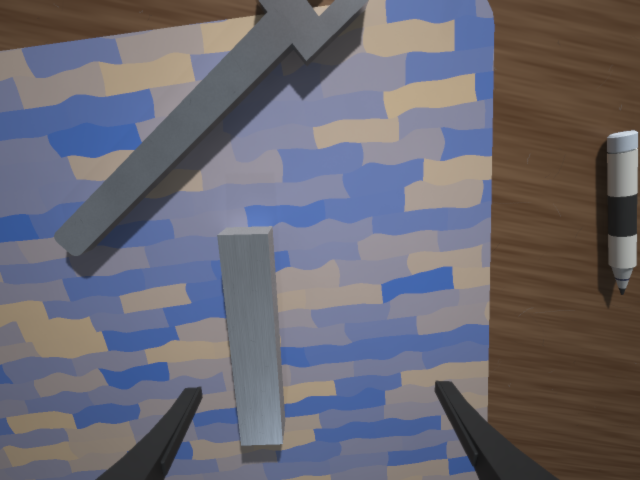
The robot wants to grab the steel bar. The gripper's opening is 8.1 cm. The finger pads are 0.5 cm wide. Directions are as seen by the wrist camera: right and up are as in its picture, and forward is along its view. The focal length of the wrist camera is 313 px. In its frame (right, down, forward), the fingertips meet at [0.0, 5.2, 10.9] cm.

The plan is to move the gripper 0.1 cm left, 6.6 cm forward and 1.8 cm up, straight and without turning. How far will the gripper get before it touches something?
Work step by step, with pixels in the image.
Path of the gripper's tip: [319, 388] to [317, 300]
Height above the table: 7.7 cm to 0.8 cm
After 5.9 cm, a finger hits the steel bar at [239, 313].
Answer: About 5.9 cm
